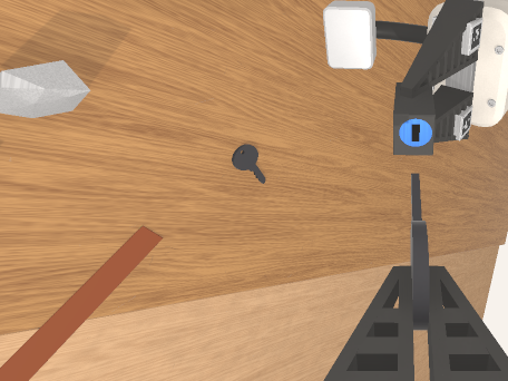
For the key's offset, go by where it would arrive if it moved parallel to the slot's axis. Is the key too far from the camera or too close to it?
Too far from the camera, by 1 mm.
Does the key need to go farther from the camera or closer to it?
Closer to the camera, by 1 mm.
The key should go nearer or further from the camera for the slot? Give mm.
Nearer, 1 mm.
